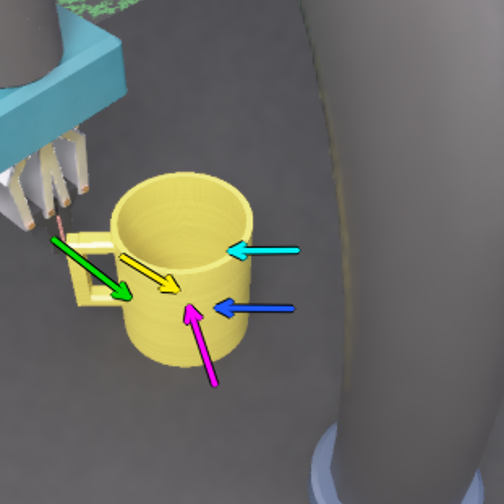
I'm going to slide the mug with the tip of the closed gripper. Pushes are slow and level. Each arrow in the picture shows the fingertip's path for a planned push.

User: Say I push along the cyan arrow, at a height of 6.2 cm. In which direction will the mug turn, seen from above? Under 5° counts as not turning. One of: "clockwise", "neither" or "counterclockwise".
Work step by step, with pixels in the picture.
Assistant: The push goes from (297, 250) to (230, 251).
In the picture, it goes mostly left.
The center of mass is at (174, 279). Projected to the push's height, it's at (173, 251).
The push's line passes through the center of mass.
Pushing left, through the center of mass, slides it with almost no turn.
Answer: neither
